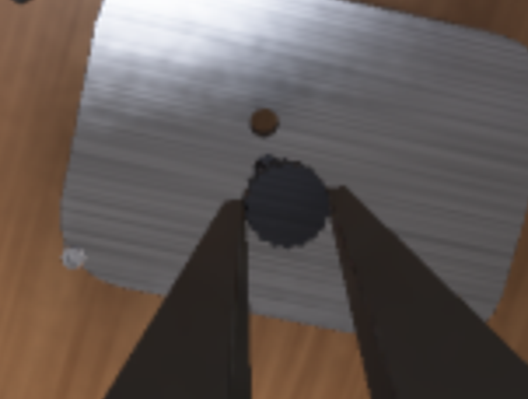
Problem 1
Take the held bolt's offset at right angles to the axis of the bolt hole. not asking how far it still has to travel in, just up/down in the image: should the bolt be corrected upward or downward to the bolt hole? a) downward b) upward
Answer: b
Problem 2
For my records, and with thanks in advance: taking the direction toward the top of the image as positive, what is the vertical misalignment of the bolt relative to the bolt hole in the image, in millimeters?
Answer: -3.8 mm
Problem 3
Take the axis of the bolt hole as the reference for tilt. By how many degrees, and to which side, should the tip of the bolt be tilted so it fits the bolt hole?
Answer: 4° to the right
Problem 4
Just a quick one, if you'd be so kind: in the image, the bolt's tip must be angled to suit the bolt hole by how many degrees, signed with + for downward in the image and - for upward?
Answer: -6°
